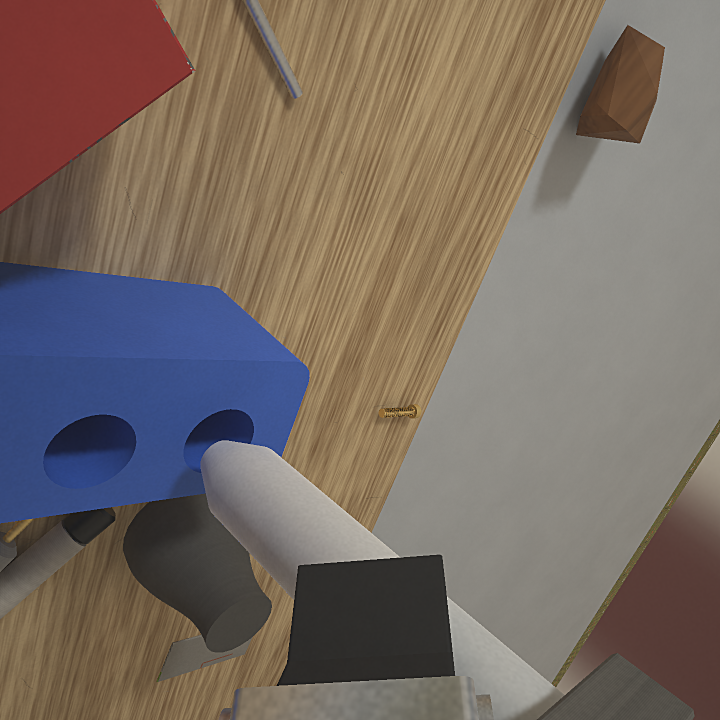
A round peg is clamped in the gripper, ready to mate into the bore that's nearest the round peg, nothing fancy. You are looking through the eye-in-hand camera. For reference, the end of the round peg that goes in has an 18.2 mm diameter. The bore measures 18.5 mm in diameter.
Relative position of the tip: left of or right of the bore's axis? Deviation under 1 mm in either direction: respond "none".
Left
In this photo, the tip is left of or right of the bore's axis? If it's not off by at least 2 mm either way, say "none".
Left
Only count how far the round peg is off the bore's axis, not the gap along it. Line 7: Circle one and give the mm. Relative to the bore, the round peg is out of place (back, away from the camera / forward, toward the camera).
Forward, toward the camera, 4.5 mm
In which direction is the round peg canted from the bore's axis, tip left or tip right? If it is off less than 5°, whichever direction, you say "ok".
Left
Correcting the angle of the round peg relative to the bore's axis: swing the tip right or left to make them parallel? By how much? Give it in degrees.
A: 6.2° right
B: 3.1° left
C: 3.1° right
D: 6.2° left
A
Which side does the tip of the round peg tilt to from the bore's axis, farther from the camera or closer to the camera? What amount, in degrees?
Farther, 1.8°
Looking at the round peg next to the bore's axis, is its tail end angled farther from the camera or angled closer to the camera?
Closer
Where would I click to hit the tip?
(218, 458)
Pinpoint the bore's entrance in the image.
(219, 441)
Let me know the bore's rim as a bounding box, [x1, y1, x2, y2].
[183, 409, 253, 473]
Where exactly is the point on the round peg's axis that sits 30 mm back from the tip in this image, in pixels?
(299, 534)
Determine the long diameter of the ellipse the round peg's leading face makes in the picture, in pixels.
42 px
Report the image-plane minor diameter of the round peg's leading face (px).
28 px
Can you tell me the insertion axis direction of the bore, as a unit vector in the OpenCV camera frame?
[-0.60, -0.48, 0.64]
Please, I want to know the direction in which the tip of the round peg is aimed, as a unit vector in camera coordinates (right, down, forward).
[-0.67, -0.39, 0.63]
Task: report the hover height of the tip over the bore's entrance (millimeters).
8.2 mm
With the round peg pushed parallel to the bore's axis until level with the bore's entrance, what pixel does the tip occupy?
(202, 438)
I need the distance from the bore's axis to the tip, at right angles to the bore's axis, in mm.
5.2 mm
